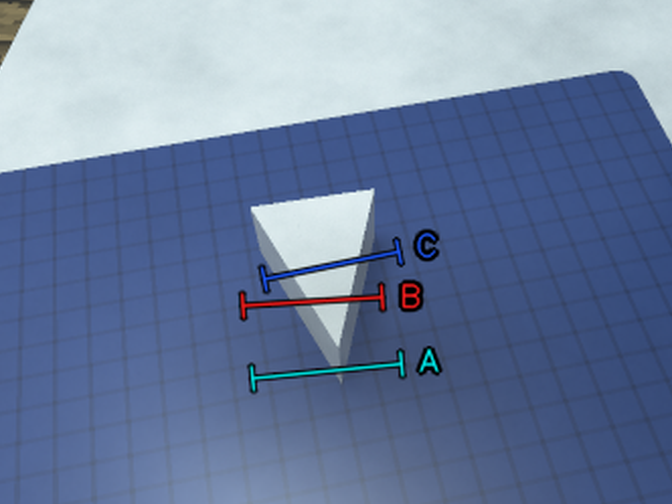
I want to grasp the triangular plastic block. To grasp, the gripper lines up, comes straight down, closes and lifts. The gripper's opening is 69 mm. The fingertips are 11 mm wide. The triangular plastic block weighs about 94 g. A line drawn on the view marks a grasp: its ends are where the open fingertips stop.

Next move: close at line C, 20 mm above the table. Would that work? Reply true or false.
true
